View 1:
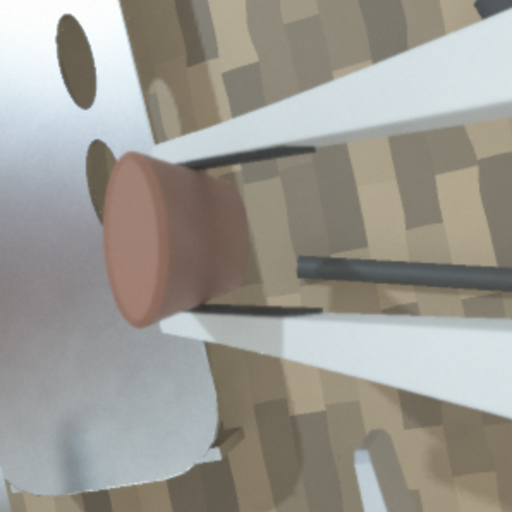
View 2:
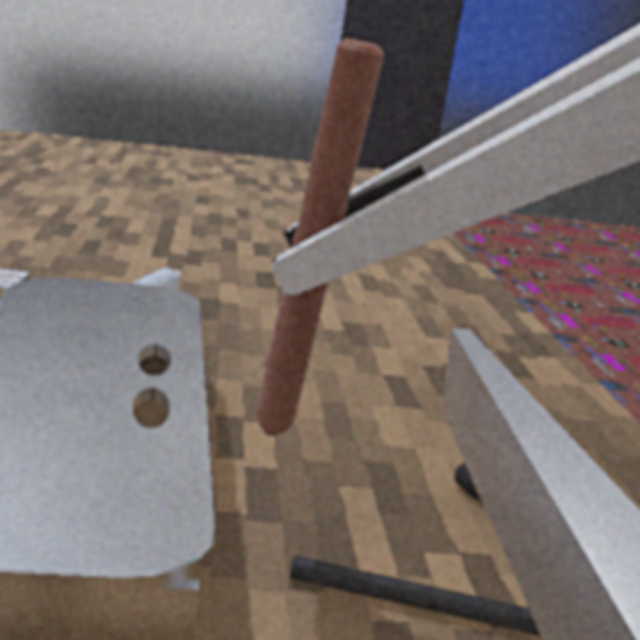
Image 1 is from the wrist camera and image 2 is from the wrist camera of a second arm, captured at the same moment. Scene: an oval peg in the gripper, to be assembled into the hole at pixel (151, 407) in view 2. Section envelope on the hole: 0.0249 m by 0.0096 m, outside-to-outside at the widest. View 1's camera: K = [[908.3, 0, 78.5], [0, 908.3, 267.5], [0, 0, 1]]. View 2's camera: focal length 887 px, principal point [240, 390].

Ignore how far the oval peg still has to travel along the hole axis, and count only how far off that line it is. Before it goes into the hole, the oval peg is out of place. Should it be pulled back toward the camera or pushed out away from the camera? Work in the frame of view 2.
Pushed out

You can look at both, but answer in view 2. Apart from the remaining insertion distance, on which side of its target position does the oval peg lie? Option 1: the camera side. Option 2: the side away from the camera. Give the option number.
1

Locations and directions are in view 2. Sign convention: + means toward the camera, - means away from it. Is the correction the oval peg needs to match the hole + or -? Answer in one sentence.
The correction is -.

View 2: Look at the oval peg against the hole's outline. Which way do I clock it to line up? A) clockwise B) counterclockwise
B

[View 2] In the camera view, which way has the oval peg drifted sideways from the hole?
To the right

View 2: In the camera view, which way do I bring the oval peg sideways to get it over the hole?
To the left

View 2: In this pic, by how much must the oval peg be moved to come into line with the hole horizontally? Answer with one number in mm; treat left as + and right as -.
+30 mm

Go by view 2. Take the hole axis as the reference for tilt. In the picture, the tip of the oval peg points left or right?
left
